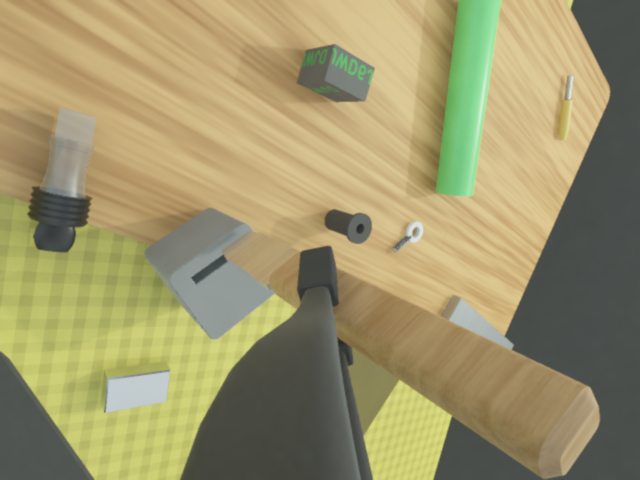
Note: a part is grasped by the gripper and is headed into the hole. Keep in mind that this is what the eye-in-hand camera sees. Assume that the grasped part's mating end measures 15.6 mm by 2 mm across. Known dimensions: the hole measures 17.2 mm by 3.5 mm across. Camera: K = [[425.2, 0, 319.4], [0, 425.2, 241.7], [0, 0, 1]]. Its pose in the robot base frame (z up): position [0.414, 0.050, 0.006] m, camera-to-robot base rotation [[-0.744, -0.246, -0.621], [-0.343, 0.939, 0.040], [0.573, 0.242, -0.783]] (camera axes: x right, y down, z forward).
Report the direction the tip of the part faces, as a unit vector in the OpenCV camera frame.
[-0.57, -0.24, 0.79]
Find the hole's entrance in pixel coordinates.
[213, 267]
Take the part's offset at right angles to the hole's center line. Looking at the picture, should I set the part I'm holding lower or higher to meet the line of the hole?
lower
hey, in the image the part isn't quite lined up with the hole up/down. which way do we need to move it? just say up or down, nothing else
down
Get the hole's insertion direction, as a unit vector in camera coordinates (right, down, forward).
[-0.57, -0.24, 0.78]
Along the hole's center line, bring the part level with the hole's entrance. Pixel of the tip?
[232, 240]
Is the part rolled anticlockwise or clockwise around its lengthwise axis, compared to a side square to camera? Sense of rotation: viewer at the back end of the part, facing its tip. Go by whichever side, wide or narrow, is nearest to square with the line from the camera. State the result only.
clockwise
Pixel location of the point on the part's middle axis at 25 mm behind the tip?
[267, 260]
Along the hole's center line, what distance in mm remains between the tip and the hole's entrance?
3 mm
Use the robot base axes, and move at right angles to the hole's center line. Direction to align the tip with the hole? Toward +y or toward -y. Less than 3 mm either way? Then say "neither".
+y
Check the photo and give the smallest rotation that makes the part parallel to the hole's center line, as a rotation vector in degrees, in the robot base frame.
[0, 0, 0]
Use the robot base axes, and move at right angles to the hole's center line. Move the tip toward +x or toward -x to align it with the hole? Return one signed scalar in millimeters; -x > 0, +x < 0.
-4
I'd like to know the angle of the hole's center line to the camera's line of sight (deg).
28°
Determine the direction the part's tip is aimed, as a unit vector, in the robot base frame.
[0.00, 0.00, -1.00]
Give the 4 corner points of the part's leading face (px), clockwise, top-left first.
[221, 250], [248, 231], [249, 233], [222, 252]
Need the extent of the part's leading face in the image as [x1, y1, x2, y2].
[221, 231, 249, 252]
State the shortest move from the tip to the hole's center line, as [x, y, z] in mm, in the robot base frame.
[3.8, 11.7, 0.0]
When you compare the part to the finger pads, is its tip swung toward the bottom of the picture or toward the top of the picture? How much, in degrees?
0°
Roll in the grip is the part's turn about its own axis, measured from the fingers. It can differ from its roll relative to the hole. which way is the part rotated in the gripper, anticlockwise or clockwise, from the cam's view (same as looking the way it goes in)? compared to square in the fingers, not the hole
anticlockwise
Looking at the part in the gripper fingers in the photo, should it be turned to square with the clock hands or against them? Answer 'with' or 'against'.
with
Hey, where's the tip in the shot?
[235, 241]
